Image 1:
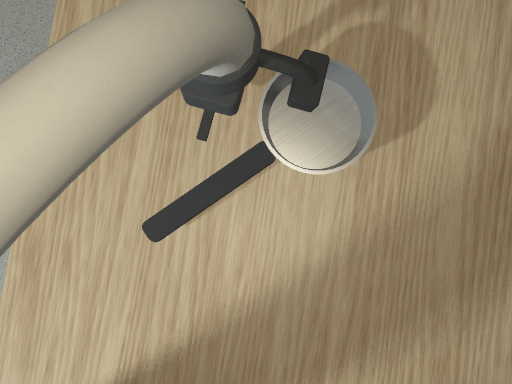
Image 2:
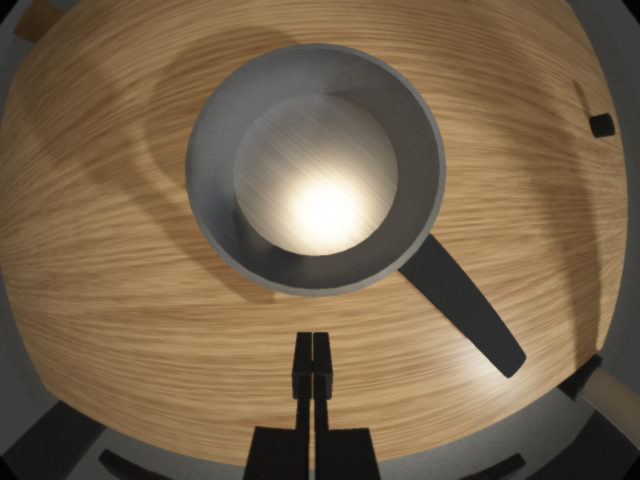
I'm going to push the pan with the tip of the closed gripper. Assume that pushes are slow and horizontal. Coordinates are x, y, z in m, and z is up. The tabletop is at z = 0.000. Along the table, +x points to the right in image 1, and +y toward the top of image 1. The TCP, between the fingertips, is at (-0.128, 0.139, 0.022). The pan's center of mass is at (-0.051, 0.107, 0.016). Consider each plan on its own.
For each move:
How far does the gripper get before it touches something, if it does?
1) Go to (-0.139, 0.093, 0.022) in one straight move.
All the way
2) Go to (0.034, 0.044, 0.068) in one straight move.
About 0.030 m
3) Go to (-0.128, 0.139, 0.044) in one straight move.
All the way
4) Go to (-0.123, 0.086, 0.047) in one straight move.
All the way
